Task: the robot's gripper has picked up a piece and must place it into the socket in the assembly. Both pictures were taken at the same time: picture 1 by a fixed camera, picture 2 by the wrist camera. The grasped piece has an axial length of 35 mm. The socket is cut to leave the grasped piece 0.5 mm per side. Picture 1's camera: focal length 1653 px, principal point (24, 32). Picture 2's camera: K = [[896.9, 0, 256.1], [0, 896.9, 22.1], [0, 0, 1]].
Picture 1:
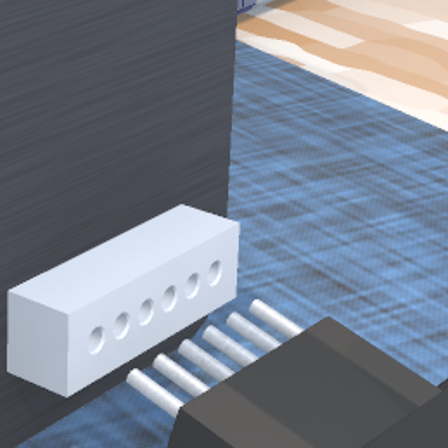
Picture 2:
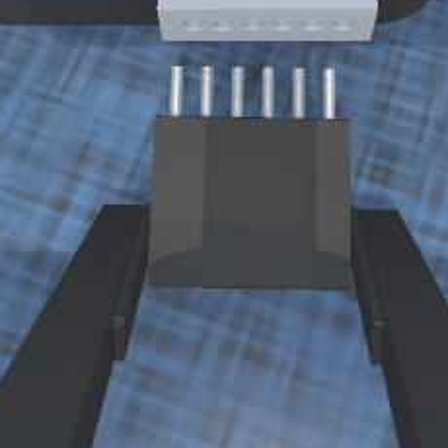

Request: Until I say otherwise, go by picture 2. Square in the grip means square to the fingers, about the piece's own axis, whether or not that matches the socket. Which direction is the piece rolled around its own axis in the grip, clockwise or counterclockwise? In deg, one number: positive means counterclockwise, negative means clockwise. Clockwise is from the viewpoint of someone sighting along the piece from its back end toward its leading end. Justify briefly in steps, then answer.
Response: Across its leading end, its midline runs from (173, 66) to (333, 69)
Square in the fingers, that would run from (173, 66) to (333, 69)
So it's rolled about 0°
=> 0

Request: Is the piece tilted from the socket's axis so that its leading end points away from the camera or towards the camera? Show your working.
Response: If it were straight, the piece would be seen about 63° from end-on
It's seen about 79° from end-on
Its back end leans 79 - 63 = 16° away from the camera, so its leading end points towards the camera
=> towards

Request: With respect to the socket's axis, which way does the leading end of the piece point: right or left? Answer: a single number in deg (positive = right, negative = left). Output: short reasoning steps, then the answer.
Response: Leading end at (253, 68)
30 mm back along its center line: (249, 253)
If it were straight, that would be at (254, 246)
The difference has a component of 4.8 px left
At about 6.46 px/mm, that's 4.8 / 6.46 = 0.7 mm
Its back end leans asin(0.7 / 30) = 1° that way, so its leading end points right
=> 1

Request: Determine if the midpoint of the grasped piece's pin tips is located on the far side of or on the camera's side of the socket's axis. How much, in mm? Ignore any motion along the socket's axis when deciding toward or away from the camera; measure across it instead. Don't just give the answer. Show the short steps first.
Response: Picture 2: leading end at (253, 68), socket at (267, 25)
Picture 1: leading end at (195, 338), socket at (158, 305)
Let g be the gap along the axis, d the offset away from picture 2's camera, and s the offset to the right in picture 2
s ≈ -2.4 mm
In picture 2 it looks 7.1 mm out along the axis: 0.87 g + 0.49 d = 7.1
In picture 1 it looks 2.3 mm across the axis (down is positive): 0.85 d - 0.53 s = 2.3
Solving: g = 7.5 mm, d = 1.2 mm
=> 1.2 mm to the far side
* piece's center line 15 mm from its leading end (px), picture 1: (292, 407)
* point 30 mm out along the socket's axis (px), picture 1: (367, 382)
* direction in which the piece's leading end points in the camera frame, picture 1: [-0.72, -0.45, 0.54]
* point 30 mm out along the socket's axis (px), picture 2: (269, 195)
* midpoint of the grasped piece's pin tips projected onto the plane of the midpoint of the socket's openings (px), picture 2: (253, 29)
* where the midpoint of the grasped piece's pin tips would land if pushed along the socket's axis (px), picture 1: (146, 320)
